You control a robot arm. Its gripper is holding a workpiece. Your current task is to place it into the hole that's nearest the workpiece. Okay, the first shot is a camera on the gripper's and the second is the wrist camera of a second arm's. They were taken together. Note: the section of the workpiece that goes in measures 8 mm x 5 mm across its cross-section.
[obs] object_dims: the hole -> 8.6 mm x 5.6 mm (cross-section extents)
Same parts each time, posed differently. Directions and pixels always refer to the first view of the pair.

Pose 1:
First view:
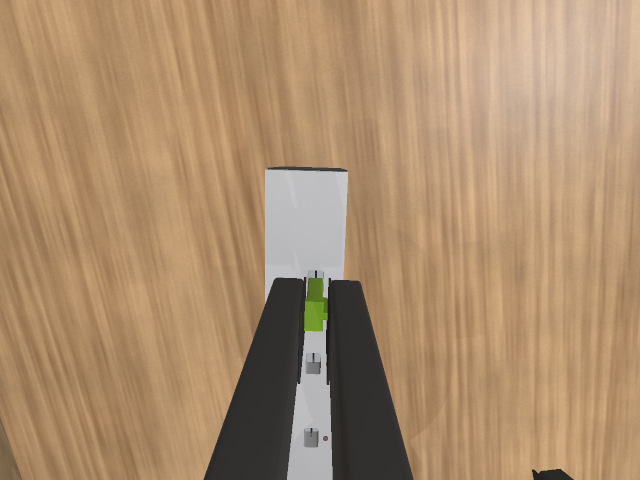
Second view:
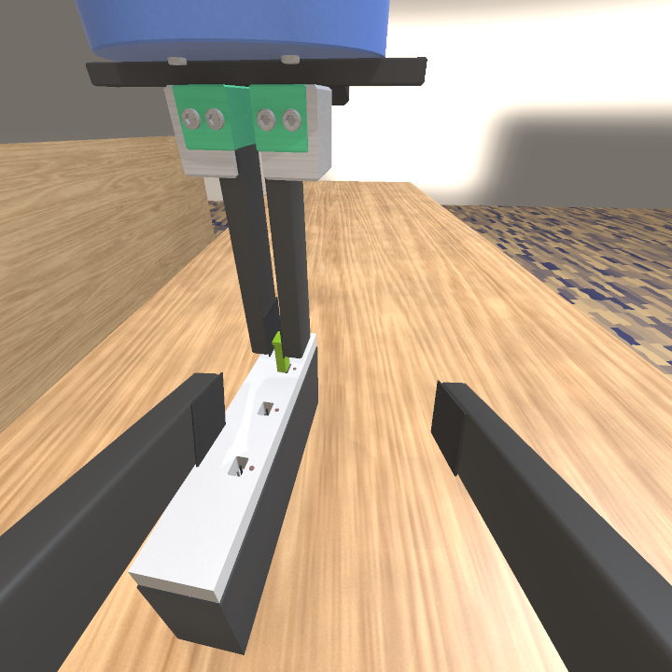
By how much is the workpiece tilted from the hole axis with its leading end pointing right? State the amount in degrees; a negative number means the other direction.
0
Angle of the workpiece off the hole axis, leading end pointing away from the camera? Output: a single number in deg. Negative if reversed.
-3
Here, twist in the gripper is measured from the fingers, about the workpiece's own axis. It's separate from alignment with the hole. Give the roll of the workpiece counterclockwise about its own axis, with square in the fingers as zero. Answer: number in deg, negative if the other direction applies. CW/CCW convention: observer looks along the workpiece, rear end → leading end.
0
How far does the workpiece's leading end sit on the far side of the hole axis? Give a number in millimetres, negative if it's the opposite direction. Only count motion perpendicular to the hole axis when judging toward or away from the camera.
1.8
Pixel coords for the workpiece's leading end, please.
x=315, y=288
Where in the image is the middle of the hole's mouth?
x=315, y=281
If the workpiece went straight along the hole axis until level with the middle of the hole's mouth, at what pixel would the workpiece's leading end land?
x=315, y=286
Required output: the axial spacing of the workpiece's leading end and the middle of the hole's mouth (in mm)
1.5

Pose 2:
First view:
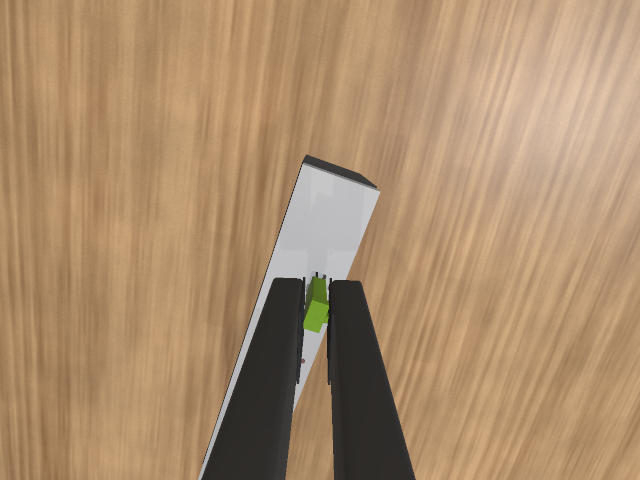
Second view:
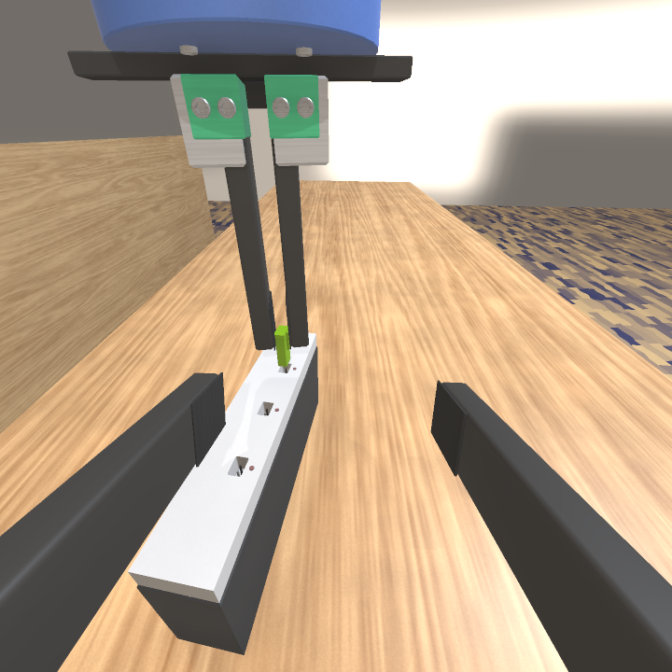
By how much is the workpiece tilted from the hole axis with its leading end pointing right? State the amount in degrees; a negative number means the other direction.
0
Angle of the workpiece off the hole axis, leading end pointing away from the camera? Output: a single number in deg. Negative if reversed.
0
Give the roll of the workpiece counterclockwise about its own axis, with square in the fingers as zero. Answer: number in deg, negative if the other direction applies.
-17
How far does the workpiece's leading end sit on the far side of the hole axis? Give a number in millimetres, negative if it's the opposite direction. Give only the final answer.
0.0
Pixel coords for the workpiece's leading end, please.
x=315, y=287
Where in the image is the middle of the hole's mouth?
x=315, y=283
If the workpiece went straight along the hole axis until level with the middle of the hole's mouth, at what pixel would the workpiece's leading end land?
x=315, y=283
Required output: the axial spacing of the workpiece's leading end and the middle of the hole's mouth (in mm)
3.9
